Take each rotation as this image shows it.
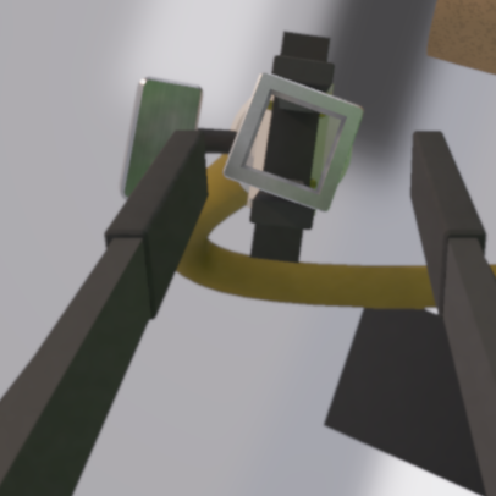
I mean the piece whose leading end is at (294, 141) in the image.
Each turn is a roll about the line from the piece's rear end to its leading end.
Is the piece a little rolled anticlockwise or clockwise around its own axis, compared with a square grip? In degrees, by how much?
12 degrees clockwise
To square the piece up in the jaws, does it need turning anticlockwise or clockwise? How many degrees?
12 degrees anticlockwise
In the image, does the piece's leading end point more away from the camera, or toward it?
Toward
